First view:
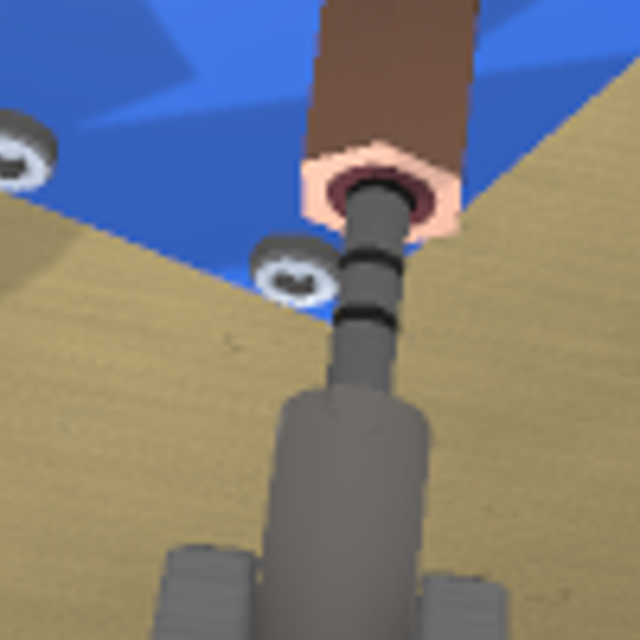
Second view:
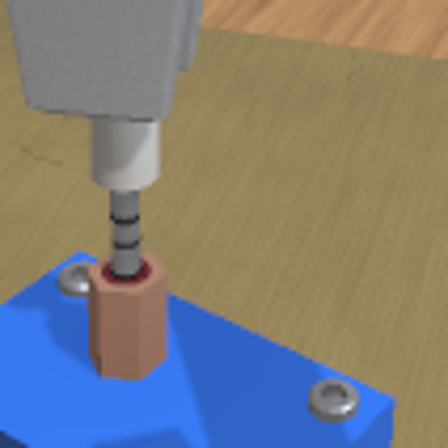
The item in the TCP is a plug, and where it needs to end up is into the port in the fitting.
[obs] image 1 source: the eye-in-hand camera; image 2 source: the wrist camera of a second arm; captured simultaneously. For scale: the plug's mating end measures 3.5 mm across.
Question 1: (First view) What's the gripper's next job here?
It's lined up and straight, so guide it straight in.

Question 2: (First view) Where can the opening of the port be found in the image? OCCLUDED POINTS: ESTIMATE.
(381, 198)

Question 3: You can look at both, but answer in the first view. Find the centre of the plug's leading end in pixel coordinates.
(379, 200)

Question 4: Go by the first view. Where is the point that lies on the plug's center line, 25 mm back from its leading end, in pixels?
(334, 616)

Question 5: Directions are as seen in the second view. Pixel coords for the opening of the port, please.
(126, 271)

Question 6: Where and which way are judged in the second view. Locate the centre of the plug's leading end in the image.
(126, 270)

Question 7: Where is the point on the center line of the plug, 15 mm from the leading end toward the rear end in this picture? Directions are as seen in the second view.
(125, 165)

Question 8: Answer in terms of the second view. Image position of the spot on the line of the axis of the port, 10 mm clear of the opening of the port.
(125, 202)

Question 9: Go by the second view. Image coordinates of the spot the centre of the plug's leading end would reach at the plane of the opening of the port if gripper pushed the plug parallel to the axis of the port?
(126, 271)

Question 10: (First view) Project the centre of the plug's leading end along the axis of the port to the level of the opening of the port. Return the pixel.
(379, 197)
